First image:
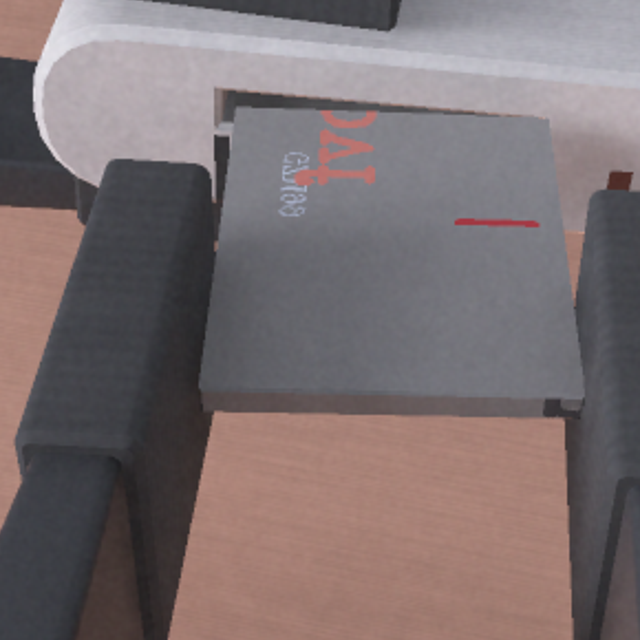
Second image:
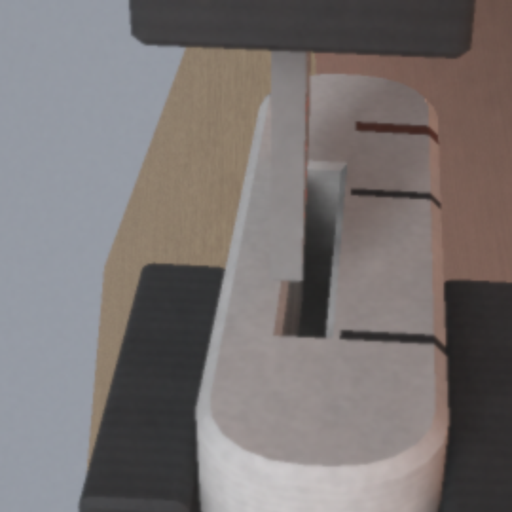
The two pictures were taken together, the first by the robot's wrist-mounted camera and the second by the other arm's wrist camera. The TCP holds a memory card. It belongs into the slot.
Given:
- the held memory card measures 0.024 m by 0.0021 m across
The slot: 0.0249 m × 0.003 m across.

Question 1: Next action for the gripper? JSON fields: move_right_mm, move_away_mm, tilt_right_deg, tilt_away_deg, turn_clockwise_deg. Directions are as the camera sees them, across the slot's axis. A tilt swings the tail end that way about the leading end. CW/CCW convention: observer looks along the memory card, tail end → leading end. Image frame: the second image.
{"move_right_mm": 1.7, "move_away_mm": -1.2, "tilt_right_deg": 0, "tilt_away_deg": -2, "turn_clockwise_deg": 2}
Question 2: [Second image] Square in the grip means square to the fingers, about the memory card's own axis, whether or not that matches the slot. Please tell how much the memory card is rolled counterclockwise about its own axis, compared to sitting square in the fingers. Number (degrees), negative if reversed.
0
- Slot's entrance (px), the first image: (378, 123)
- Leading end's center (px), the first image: (393, 122)
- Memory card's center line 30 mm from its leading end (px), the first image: (393, 383)
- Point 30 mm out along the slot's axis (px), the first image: (356, 376)
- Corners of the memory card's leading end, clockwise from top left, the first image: (236, 105), (548, 116), (545, 139), (237, 128)
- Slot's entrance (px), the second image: (314, 240)
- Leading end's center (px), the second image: (291, 202)
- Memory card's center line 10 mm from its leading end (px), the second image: (293, 70)
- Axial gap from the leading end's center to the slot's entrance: 2 mm
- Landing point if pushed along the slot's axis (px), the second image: (291, 231)
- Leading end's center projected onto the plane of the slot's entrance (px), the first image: (394, 106)
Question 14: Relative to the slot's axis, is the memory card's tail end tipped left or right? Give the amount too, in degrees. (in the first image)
Right, 2°
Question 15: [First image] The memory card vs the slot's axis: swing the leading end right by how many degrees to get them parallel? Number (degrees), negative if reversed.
2
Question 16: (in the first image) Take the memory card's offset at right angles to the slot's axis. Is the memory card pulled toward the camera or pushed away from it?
pulled
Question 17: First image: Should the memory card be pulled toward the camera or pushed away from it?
pushed
